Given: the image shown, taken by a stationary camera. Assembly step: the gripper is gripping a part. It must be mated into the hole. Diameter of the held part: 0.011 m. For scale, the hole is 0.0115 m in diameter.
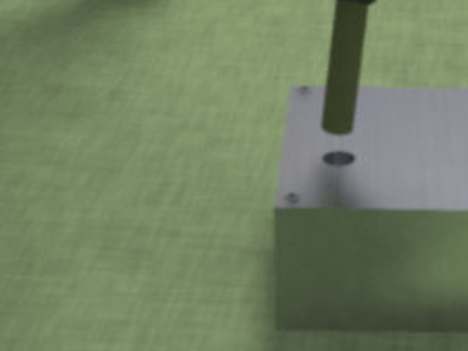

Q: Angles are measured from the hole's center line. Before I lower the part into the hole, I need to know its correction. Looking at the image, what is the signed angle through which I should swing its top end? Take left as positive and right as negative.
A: 6°
